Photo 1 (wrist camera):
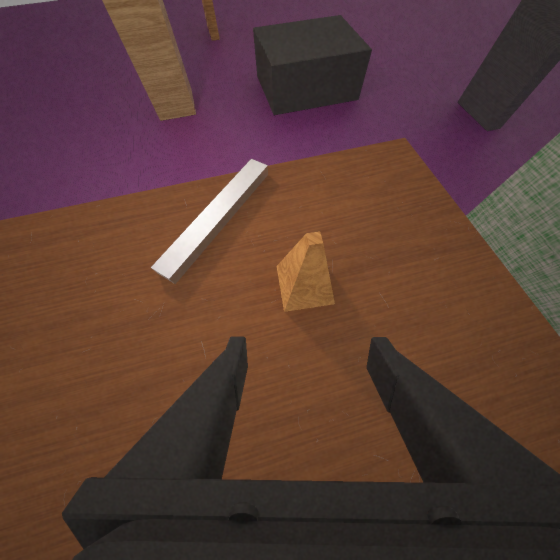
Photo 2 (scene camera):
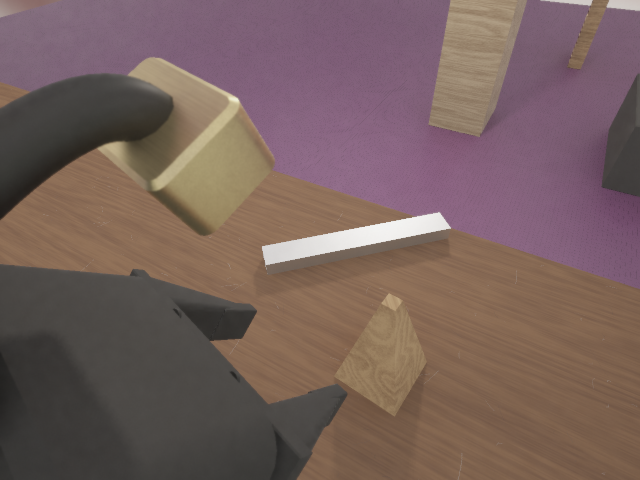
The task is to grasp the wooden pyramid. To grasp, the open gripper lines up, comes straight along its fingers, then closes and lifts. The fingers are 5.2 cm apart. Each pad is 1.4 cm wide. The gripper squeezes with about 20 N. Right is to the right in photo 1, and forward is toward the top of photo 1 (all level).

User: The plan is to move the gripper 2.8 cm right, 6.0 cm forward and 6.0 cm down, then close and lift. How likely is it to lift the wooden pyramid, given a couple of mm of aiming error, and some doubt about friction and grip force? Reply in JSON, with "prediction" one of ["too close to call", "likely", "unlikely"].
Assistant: {"prediction": "unlikely"}

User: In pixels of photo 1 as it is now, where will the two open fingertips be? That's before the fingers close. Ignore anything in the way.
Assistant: [298, 280] and [364, 280]

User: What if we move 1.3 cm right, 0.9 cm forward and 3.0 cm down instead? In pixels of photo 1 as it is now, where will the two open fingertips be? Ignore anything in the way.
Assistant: [279, 341] and [370, 341]

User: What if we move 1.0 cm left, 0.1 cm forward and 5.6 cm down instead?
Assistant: [245, 360] and [323, 360]

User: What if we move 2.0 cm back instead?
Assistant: [244, 405] and [376, 407]

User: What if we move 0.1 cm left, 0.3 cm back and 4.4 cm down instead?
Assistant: [256, 365] and [342, 365]
